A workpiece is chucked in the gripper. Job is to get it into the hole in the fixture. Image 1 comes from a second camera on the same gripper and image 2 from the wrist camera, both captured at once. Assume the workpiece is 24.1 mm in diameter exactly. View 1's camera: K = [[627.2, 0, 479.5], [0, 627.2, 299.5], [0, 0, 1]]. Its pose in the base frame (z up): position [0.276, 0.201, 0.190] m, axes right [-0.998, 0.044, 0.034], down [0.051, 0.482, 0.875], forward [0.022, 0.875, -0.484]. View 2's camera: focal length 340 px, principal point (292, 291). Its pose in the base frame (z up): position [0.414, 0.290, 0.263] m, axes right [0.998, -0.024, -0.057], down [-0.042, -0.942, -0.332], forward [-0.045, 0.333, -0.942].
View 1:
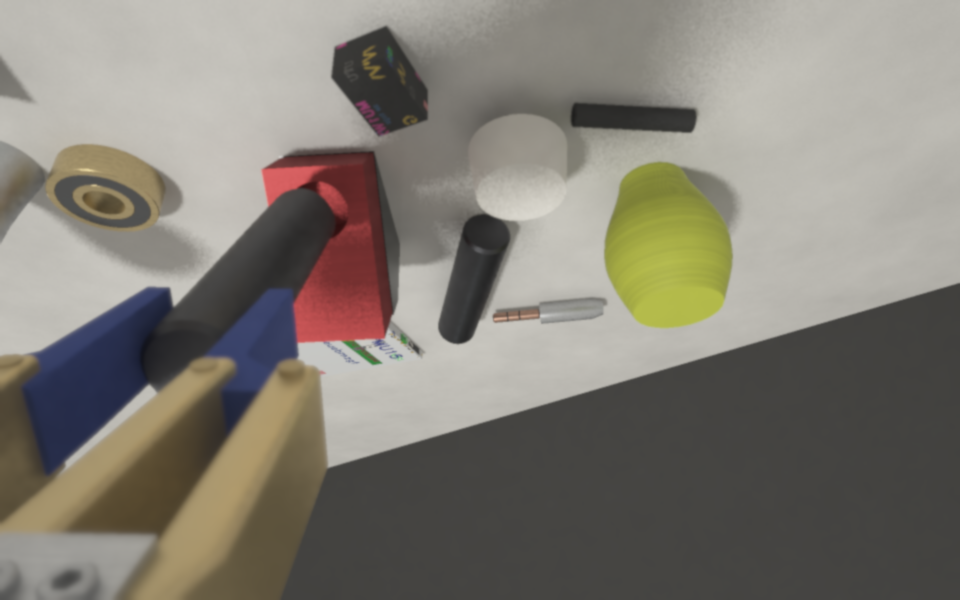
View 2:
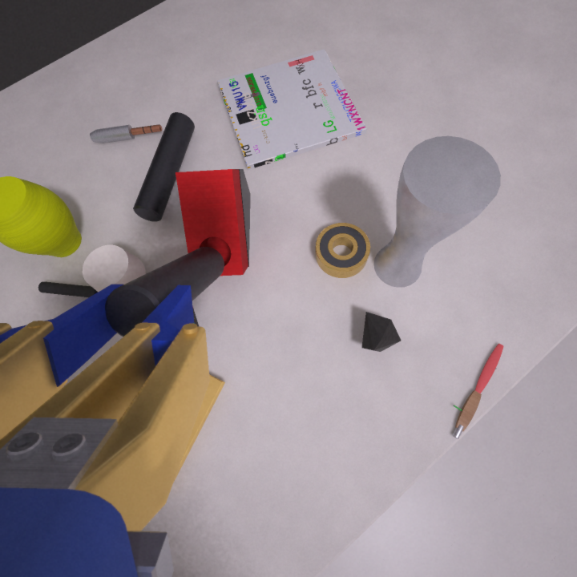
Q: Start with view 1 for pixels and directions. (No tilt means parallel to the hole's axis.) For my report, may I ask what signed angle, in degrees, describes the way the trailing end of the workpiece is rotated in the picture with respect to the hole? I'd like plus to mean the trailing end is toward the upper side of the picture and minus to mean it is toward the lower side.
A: -3°

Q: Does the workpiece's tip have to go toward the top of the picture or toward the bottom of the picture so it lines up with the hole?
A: down

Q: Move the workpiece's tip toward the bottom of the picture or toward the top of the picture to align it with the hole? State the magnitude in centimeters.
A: 0.29 cm down

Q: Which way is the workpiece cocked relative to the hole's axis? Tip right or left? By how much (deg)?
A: 1 degree left

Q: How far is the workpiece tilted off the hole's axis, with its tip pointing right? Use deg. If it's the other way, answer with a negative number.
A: -1
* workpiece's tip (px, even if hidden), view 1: (303, 218)
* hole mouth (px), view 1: (317, 211)
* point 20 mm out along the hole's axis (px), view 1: (305, 225)
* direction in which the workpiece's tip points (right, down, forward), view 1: [-0.02, -0.44, 0.90]
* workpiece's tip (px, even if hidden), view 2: (207, 263)
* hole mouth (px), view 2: (214, 253)
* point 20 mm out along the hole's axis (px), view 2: (207, 259)
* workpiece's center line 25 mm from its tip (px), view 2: (196, 271)
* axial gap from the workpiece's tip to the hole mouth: 2.10 cm
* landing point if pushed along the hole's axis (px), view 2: (215, 256)
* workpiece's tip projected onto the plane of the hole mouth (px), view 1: (317, 204)
